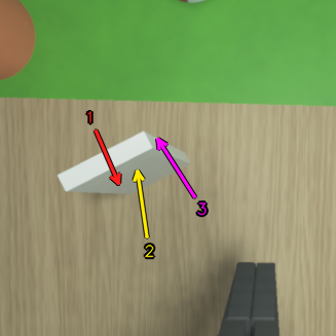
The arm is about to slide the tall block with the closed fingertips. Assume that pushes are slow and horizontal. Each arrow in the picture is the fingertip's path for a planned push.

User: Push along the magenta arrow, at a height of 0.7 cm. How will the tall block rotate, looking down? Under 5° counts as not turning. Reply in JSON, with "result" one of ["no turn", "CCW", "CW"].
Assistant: {"result": "CCW"}
